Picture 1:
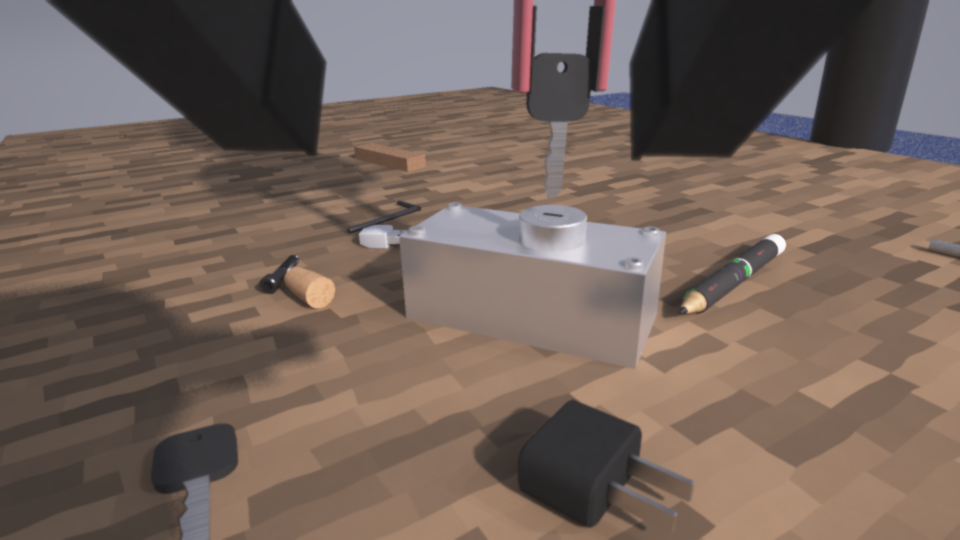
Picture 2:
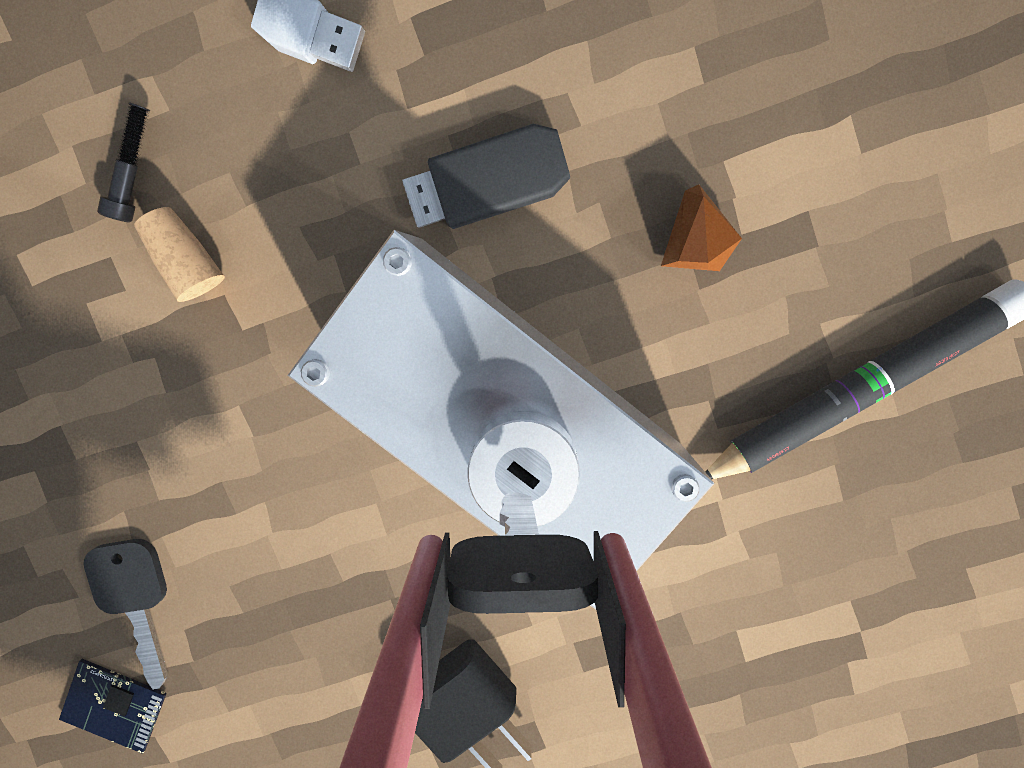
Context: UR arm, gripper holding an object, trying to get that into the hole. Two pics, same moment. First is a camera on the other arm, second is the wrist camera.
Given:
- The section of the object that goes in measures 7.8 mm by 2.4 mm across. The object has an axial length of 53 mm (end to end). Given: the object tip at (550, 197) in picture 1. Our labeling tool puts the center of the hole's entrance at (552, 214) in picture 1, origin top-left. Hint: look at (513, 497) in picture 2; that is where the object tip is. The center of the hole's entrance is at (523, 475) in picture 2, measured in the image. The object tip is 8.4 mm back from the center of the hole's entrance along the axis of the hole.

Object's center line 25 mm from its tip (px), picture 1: (555, 132)
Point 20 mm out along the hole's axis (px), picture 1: (554, 166)
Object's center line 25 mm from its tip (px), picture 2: (517, 535)
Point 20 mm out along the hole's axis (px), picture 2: (521, 503)
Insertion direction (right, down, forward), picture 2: [0.04, -0.16, 0.99]
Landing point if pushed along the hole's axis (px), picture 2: (514, 486)
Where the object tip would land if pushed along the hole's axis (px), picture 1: (550, 217)
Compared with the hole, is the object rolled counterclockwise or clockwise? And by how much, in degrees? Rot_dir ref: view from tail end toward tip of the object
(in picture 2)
Counterclockwise, 39.0°
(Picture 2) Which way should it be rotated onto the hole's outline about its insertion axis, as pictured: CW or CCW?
CW
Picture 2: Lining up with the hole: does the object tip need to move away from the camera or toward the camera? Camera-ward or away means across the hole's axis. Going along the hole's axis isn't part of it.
Toward
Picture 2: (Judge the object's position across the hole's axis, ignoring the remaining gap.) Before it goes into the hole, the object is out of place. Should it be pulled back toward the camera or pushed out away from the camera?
Pulled back
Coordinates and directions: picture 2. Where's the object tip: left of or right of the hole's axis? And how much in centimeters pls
Left, 0.19 cm
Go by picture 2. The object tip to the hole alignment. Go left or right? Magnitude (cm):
Right, 0.19 cm
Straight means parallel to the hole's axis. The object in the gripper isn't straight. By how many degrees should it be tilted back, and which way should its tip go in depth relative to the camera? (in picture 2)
2.9°, tip toward the camera
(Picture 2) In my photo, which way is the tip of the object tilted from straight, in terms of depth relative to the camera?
Away from the camera
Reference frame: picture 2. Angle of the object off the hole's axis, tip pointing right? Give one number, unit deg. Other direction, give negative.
-3.7
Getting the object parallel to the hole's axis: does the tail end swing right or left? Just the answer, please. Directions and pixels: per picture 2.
Left
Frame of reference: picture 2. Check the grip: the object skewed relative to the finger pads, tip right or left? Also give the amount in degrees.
Left, 2.3°
